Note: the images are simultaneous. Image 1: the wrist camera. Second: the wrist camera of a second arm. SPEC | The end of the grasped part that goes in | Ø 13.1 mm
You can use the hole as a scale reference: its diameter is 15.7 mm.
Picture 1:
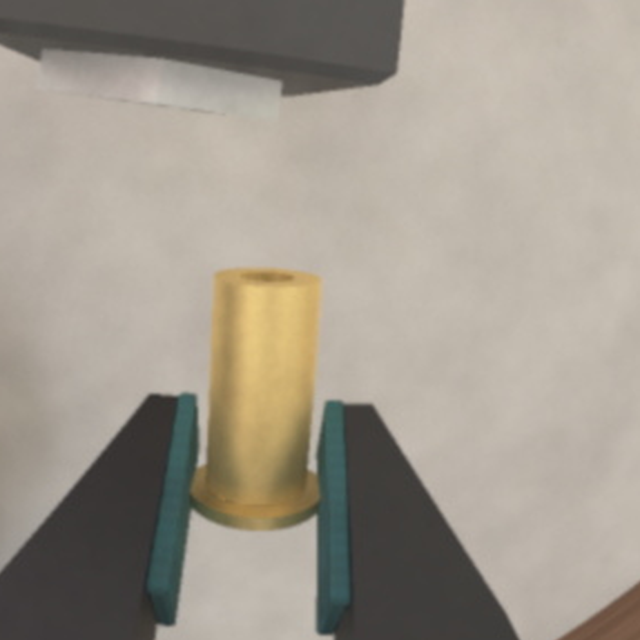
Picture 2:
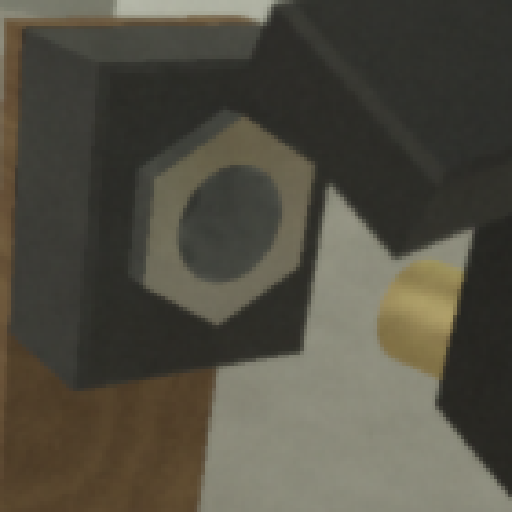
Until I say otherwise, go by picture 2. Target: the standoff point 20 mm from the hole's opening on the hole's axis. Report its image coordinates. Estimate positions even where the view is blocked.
(328, 280)
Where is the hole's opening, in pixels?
(230, 224)
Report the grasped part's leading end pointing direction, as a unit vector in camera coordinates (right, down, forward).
[-0.56, -0.35, 0.75]
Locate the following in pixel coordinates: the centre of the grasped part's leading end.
(415, 310)
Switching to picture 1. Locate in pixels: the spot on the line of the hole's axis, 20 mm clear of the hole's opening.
(135, 285)
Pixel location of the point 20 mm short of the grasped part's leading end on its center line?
(259, 427)
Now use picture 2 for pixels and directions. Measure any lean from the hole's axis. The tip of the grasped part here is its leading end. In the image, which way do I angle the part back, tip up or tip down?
Tip up
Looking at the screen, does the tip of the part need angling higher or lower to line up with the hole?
Higher
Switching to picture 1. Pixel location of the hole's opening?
(157, 105)
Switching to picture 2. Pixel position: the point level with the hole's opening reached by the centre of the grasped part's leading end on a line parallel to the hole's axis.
(322, 258)
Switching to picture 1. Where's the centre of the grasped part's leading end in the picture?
(267, 276)
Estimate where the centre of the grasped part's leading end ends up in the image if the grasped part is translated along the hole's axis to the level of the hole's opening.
(289, 123)
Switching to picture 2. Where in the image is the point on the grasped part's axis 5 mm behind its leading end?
(446, 323)
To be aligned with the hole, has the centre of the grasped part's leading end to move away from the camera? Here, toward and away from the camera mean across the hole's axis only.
No
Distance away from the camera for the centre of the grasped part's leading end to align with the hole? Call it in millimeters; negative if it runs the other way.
-16.8
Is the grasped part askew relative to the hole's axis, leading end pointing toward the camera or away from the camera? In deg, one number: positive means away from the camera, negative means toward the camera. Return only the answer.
-2
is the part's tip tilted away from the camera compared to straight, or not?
no
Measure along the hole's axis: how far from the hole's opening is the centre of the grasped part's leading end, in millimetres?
18.8 mm
